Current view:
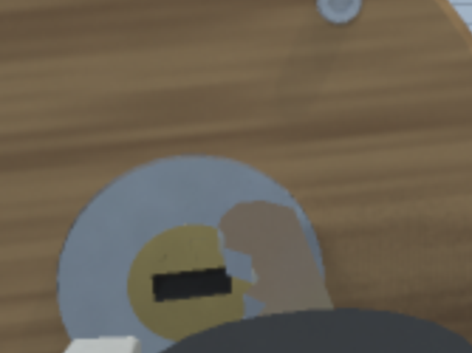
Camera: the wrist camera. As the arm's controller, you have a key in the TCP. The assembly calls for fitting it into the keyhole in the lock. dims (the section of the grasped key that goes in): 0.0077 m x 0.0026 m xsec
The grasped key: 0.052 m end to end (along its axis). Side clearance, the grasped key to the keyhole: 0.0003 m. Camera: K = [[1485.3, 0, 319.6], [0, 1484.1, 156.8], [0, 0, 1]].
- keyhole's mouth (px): (192,284)
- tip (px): (250,213)
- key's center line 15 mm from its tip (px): (270,276)
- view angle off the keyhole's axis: 24.4°
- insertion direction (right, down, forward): [-0.16, -0.33, 0.93]
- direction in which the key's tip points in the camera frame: [-0.16, -0.33, 0.93]
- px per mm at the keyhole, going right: 9.5
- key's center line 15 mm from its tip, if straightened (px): (270,276)
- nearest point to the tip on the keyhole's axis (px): (201,331)
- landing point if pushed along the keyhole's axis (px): (237,174)

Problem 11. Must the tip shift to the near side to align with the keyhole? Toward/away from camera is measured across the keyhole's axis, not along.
no
